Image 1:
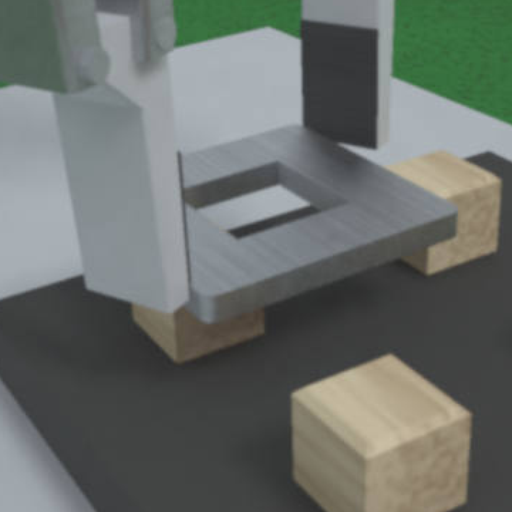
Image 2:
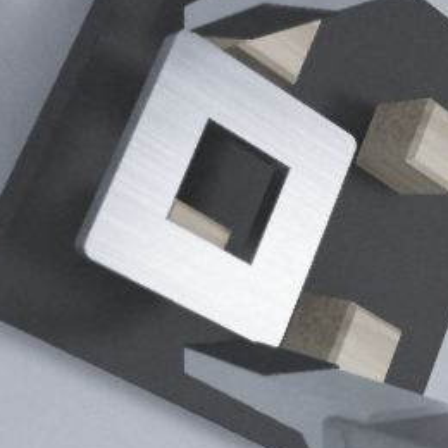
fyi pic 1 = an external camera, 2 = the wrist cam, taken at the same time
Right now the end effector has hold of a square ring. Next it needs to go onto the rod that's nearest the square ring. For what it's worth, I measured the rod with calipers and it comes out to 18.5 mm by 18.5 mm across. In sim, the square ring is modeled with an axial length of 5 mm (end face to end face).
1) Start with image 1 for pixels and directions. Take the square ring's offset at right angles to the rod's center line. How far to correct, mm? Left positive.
13 mm
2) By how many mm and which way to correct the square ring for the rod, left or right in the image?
13 mm left
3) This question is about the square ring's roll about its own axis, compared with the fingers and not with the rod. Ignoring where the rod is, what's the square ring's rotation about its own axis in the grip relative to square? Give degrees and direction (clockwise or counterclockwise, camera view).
26° clockwise
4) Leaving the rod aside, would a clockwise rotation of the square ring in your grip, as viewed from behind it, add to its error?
Yes
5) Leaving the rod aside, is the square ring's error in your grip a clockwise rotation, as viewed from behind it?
Yes
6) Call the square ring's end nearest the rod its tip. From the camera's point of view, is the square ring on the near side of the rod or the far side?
The far side.
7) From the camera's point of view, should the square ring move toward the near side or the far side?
Toward the near side.
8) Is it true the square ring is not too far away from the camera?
No
